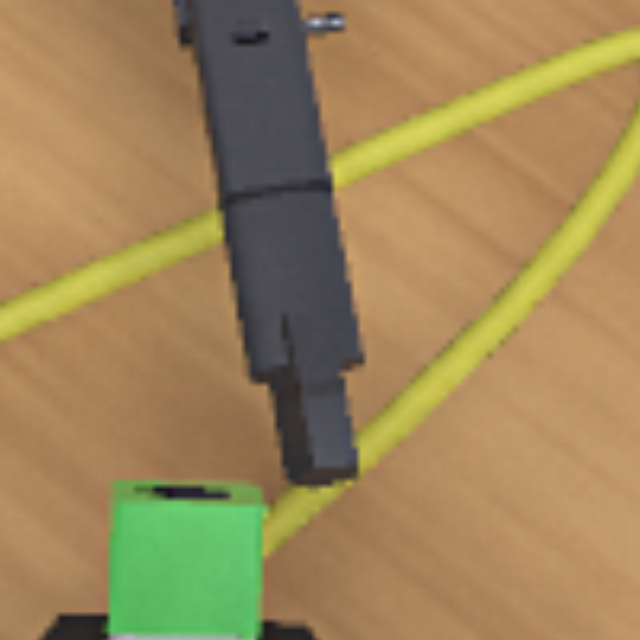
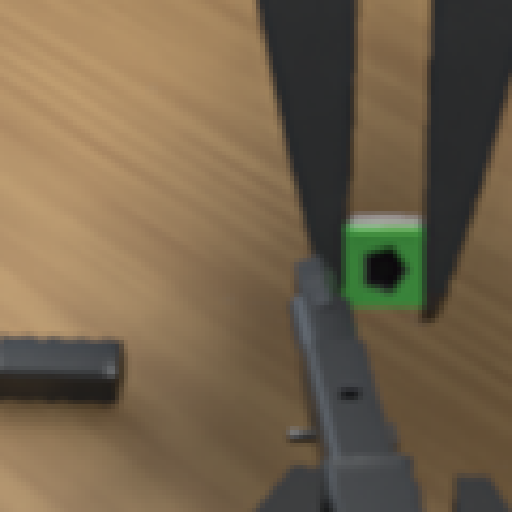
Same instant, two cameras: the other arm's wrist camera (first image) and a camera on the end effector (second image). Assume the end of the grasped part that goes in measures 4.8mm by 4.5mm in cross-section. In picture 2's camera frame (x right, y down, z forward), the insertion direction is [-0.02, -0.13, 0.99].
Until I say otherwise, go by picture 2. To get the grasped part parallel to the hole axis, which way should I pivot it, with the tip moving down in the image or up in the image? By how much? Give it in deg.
26.3° down
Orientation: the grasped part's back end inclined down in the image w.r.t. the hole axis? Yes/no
yes
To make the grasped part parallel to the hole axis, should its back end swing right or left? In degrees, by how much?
9.9° left
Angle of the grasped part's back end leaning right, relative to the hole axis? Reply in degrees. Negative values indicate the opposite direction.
9.9
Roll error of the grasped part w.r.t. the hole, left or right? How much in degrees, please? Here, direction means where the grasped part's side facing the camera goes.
0.7° right
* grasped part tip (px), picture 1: (326, 476)
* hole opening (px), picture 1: (187, 492)
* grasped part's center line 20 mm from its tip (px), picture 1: (273, 182)
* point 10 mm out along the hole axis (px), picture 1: (193, 330)
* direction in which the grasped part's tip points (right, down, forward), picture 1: [0.17, 0.93, -0.33]
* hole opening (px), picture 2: (383, 269)
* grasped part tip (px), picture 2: (310, 272)
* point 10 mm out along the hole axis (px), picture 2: (383, 279)
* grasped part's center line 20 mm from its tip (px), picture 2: (335, 373)
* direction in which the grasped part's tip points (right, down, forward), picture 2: [-0.19, -0.55, 0.81]
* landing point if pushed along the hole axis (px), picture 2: (311, 271)
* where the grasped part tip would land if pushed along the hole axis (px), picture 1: (325, 496)
